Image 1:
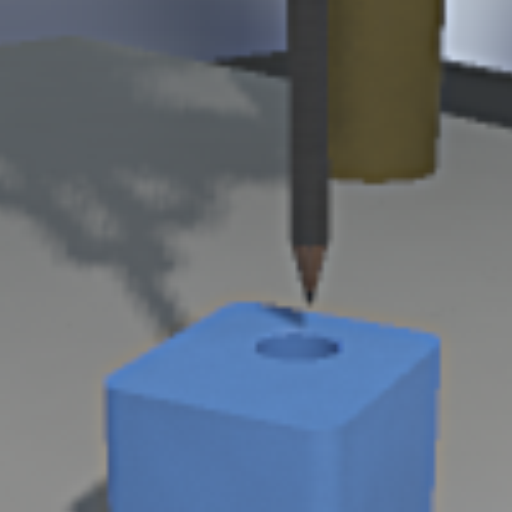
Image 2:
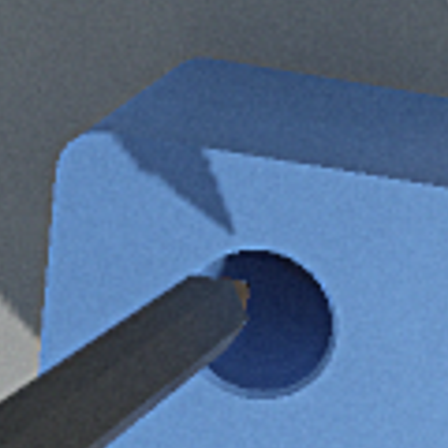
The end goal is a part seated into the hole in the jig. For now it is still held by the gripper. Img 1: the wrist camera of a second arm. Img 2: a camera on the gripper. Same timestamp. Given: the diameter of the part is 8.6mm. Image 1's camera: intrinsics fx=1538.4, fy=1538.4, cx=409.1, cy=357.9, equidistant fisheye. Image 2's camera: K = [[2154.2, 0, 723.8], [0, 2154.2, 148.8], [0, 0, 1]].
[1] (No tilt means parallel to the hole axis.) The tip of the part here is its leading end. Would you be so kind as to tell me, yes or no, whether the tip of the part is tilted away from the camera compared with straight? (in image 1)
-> No

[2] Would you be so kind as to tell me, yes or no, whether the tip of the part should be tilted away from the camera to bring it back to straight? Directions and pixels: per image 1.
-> Yes

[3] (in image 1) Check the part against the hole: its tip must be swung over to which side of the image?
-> Left

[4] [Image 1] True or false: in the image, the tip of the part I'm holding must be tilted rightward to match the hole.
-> False

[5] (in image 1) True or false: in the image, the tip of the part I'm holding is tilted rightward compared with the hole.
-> True

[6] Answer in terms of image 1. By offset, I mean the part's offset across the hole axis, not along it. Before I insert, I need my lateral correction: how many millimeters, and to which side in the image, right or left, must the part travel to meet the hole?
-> 2.4 mm, left

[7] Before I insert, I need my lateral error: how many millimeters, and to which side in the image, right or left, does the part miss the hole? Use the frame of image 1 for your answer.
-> 2.4 mm, right

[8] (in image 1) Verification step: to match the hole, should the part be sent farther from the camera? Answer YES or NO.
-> NO

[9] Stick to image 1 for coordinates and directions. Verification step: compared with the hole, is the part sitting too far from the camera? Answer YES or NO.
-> YES
